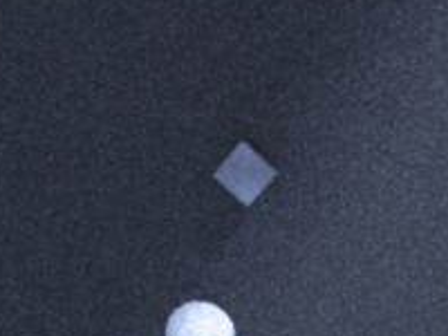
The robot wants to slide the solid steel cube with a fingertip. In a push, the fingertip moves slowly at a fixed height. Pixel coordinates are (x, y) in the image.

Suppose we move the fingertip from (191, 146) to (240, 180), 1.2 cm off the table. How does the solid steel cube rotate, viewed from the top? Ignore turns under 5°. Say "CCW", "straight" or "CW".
CCW
